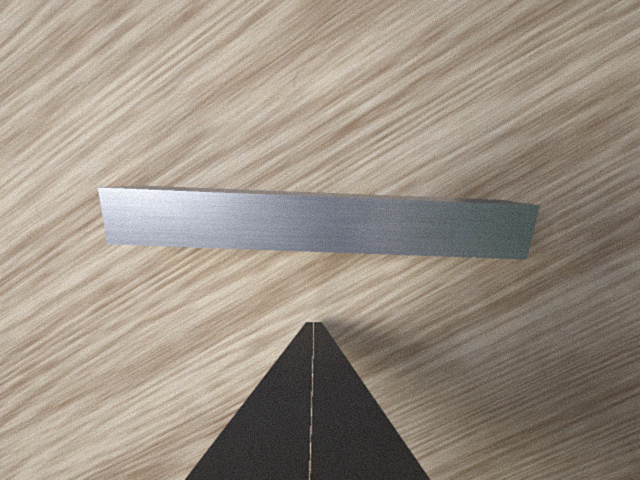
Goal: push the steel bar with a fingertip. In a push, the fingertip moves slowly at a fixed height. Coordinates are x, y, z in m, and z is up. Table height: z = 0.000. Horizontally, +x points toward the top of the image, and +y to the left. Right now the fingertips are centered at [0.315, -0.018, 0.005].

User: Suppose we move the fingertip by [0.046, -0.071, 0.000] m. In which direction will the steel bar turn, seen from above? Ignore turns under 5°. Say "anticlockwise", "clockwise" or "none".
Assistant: anticlockwise
